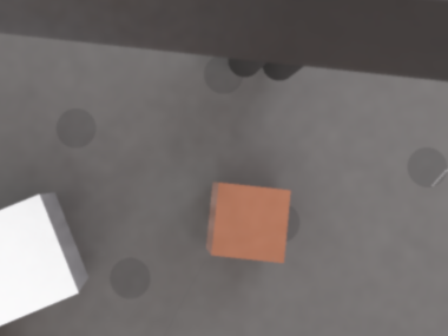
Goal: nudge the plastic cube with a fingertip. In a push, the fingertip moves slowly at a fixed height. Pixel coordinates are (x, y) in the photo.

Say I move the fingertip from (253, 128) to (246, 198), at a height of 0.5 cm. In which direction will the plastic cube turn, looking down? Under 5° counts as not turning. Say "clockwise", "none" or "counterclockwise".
none
